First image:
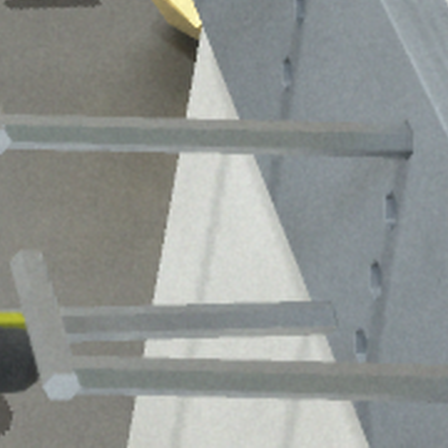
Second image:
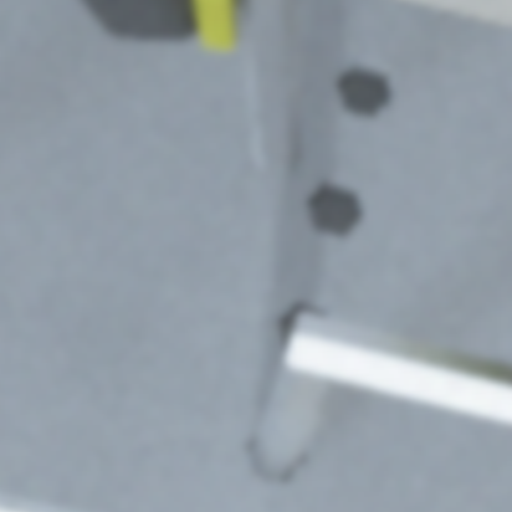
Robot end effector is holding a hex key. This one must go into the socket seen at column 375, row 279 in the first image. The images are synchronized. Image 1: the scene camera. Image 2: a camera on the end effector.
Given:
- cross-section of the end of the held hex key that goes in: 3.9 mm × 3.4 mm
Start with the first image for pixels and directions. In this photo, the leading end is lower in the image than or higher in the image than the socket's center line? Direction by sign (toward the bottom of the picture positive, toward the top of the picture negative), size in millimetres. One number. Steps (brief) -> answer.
Leading end at [331, 317], socket at [375, 279]
Gap along the axis ≈ 6.2 mm
Pushed straight in, it lands at [386, 318]
Its miss has a component of 38.9 px toward the bottom of the picture
Scale that way ≈ 8.81 px/mm
Offset = 38.9 / 8.81 = 4.4 mm
So: +4.4
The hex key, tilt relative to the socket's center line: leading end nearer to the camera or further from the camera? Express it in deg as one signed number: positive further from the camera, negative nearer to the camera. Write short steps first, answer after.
If it were straight, the hex key would be seen about 73° from end-on
It's seen about 70° from end-on
Its back end leans 73 - 70 = 3° nearer to the camera, so its leading end points further from the camera
So: +3
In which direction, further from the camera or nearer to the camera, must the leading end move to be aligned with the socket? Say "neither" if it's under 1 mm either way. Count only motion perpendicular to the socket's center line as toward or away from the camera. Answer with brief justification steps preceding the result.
The first image: leading end at [331, 317], socket at [375, 279]
The second image: leading end at [278, 156], socket at [336, 208]
Let g be the gap along the axis, d the offset away from the first image's camera, and s the offset downward in the first image
s ≈ 4.4 mm
In the first image it looks 4.9 mm out along the axis: 0.95 g + 0.31 d = 4.9
In the second image it looks -5.5 mm across the axis (right is positive): 0.71 d - 0.71 s = -5.5
Solving: g = 6.2 mm, d = -3.3 mm
So: Further
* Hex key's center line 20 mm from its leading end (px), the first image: [159, 322]
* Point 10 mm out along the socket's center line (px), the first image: [288, 277]
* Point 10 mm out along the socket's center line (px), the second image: [346, 179]
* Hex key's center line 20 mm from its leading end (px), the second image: [273, 82]
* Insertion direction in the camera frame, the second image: [-0.09, 0.14, 0.99]
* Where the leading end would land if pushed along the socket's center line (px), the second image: [273, 175]
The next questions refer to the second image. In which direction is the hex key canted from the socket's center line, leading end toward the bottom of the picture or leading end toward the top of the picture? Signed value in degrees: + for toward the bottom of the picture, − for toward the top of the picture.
+1
